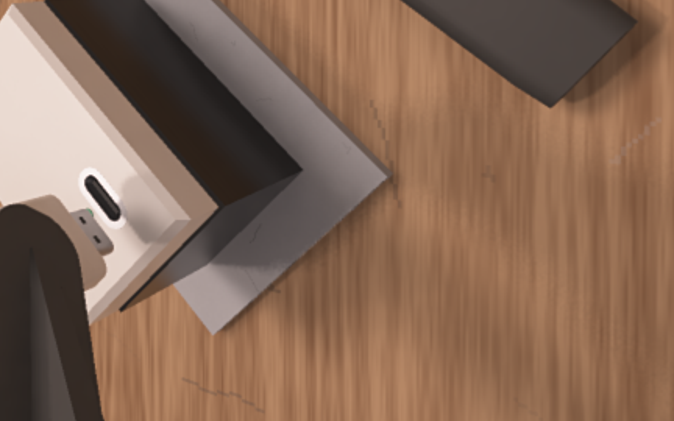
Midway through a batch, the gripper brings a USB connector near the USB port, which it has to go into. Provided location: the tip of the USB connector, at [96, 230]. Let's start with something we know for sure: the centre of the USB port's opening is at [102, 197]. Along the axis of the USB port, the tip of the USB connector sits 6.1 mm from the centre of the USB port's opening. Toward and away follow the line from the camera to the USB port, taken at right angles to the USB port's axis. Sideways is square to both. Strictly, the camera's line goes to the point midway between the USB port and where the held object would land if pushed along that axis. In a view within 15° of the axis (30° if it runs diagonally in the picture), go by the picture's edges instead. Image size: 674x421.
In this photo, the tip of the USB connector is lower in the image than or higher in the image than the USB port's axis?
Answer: Lower
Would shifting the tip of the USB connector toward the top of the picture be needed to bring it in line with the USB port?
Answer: Yes
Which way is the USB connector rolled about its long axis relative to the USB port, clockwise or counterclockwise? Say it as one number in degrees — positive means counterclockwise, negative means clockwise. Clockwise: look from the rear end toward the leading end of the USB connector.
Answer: 0
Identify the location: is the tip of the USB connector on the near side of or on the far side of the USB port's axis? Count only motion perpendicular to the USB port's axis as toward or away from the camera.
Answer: Near side
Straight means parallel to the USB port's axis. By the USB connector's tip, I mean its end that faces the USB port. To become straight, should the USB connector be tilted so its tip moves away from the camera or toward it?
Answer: It should be tilted so its tip moves toward the camera.
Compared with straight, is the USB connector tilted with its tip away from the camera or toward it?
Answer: It's tilted with its tip away from the camera.
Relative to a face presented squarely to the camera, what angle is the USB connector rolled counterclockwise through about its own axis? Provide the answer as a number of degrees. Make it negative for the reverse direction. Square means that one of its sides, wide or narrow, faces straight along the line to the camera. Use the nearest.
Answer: 22
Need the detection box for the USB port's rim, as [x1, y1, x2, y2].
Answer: [84, 174, 121, 221]
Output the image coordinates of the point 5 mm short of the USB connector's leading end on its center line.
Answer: [79, 236]
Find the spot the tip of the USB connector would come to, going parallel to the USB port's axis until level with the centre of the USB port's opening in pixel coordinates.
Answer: [118, 221]
